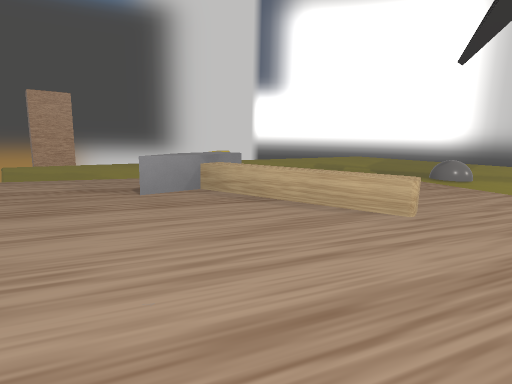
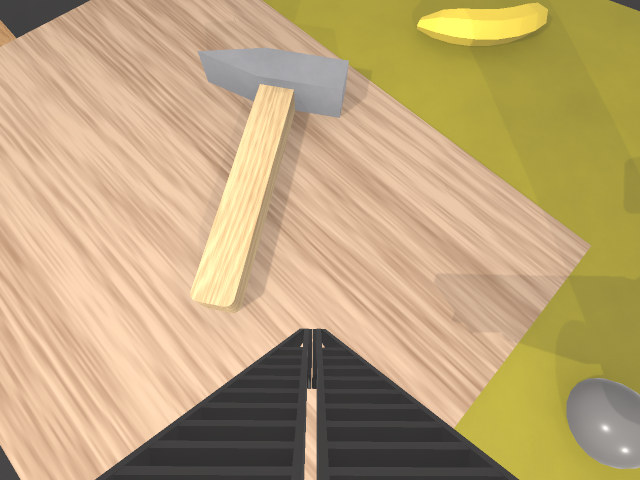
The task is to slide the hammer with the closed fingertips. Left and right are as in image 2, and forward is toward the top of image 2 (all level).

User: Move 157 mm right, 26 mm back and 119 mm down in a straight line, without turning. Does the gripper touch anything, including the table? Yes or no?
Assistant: Yes
